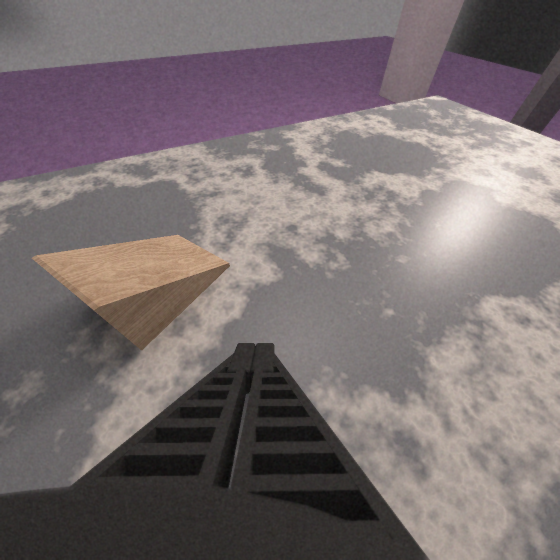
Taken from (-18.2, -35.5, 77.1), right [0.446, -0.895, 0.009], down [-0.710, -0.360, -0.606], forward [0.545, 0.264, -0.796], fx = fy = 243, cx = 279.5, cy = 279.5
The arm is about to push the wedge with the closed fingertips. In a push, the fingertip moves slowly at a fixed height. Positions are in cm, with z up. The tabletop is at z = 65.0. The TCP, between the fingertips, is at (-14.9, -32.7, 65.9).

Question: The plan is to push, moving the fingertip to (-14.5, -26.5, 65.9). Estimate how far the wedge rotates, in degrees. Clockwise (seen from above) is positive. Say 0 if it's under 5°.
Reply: 0
